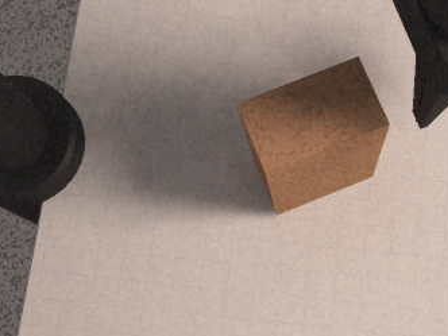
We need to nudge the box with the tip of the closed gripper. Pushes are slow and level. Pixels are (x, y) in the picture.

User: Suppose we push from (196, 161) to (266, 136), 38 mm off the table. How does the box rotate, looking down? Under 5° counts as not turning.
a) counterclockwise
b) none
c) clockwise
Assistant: c
